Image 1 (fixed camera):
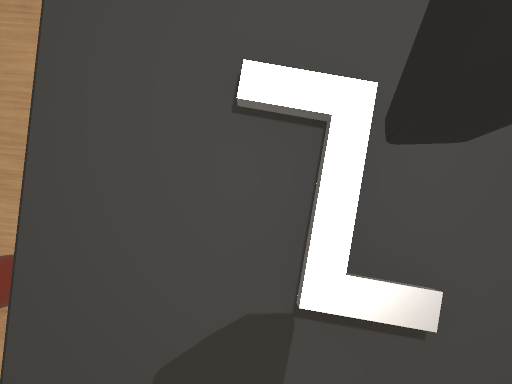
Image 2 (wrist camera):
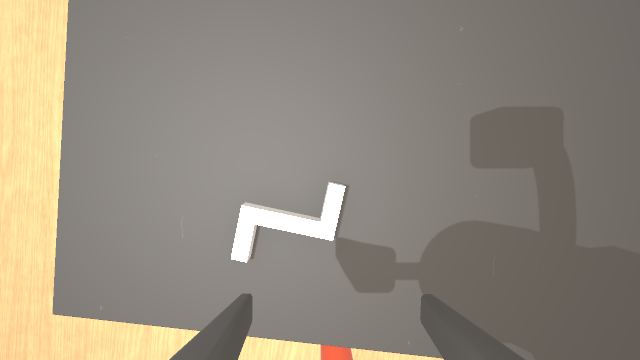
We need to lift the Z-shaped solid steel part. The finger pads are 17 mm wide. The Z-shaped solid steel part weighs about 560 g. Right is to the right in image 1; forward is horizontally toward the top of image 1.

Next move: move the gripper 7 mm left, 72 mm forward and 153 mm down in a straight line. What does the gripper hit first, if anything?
Nothing
